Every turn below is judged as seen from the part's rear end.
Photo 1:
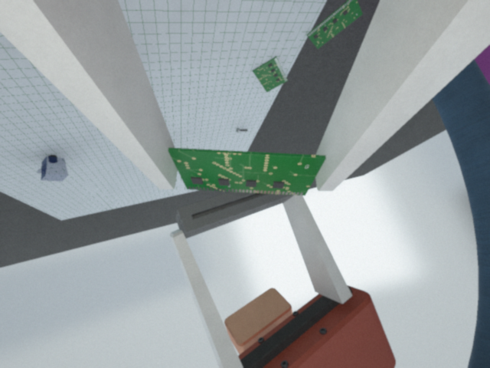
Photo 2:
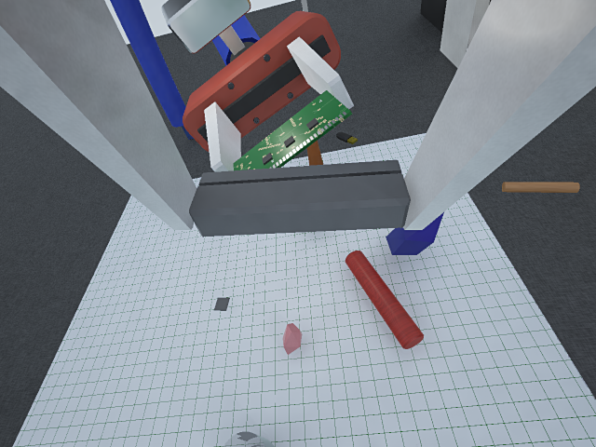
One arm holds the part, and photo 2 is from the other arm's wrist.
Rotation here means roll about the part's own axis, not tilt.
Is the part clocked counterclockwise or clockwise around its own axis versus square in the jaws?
clockwise
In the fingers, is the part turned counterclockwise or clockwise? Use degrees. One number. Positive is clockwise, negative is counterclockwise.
3
